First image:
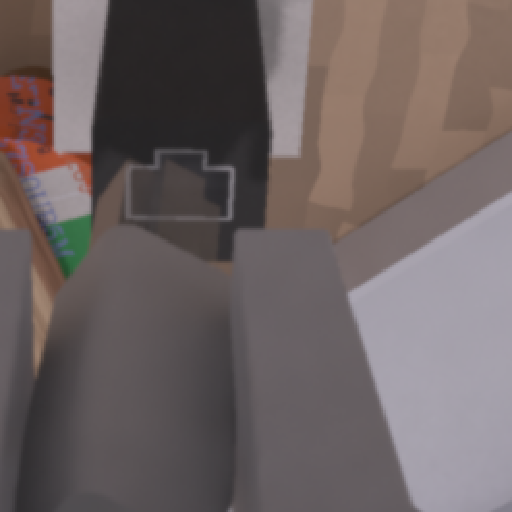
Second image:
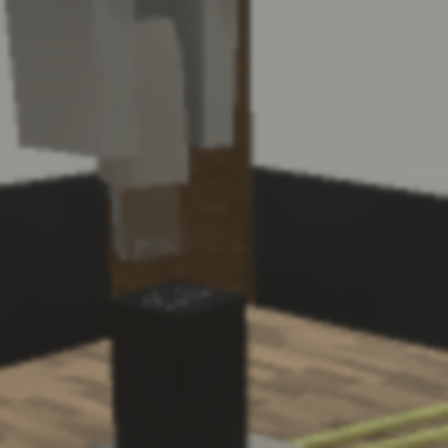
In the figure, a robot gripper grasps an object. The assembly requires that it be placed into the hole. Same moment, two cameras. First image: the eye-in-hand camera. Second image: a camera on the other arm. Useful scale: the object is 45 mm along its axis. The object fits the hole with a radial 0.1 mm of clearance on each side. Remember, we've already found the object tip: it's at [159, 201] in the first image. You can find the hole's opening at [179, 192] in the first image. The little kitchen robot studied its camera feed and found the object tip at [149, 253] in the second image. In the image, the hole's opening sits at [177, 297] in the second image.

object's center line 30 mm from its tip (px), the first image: [131, 411]
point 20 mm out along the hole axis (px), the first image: [178, 308]
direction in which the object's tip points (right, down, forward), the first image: [0.02, -0.43, 0.90]
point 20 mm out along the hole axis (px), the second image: [174, 198]
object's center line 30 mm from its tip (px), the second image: [137, 102]
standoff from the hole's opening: 9 mm
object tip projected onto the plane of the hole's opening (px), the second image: [150, 295]
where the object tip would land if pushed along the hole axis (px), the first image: [161, 156]
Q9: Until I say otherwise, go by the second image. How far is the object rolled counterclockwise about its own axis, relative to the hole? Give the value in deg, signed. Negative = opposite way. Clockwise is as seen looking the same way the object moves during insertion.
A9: -30
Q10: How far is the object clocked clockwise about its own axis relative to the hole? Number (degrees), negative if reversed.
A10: 30
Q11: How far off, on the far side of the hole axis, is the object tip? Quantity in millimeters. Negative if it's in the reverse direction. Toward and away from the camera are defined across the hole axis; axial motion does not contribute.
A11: 2
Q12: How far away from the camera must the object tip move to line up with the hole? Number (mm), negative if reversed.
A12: -2
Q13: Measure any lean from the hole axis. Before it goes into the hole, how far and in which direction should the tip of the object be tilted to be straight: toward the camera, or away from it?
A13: 3° toward the camera
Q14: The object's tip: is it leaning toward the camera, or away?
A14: away
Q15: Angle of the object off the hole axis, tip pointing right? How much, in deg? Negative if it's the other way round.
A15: 2
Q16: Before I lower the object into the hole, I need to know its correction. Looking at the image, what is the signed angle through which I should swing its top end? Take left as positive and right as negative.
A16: -2°
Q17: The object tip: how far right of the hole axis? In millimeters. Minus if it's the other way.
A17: -5
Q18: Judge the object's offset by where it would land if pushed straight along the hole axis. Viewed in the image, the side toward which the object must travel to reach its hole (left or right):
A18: Right
